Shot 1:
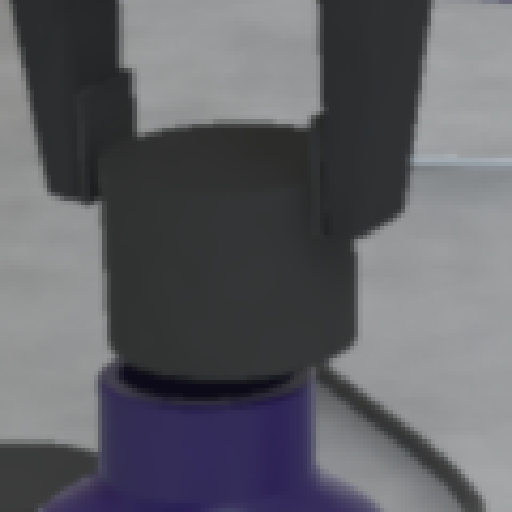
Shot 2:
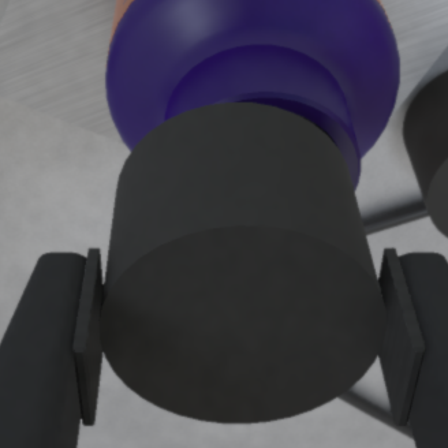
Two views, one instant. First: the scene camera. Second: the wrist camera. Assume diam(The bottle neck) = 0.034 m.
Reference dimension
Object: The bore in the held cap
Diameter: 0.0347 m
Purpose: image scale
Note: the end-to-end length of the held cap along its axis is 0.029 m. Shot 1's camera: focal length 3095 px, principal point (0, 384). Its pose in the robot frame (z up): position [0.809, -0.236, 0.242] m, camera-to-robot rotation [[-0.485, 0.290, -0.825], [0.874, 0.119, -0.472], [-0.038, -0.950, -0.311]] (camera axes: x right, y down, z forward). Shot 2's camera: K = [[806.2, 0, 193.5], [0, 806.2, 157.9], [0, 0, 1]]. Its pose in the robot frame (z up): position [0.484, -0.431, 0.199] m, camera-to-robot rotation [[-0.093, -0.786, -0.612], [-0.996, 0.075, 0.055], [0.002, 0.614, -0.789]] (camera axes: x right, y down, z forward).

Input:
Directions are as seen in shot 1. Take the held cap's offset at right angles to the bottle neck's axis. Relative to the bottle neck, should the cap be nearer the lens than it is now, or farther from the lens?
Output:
Farther
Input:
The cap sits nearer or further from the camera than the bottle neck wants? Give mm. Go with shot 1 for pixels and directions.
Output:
Nearer, 3 mm.
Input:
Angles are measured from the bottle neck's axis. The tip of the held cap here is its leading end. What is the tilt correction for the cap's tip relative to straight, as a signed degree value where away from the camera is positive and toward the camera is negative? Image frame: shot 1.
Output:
-2.1°
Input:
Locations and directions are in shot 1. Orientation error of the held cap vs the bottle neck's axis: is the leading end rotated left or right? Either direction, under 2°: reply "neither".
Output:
neither
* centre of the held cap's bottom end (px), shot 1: (232, 336)
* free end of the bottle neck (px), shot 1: (206, 372)
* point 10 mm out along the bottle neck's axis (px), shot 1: (204, 310)
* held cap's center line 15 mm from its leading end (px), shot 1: (229, 243)
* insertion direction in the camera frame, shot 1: [0.04, 0.95, 0.31]
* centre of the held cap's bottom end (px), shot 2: (233, 201)
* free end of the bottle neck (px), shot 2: (261, 177)
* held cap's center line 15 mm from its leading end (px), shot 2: (237, 264)
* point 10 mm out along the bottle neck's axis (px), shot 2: (265, 216)
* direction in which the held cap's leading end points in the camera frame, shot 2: [0.00, -0.58, 0.81]
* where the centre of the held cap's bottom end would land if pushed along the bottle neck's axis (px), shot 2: (232, 176)
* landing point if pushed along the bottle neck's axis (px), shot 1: (233, 377)
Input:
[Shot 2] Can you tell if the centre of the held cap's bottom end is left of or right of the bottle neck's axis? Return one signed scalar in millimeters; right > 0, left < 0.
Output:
-5
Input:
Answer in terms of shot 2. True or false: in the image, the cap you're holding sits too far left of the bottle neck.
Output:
True
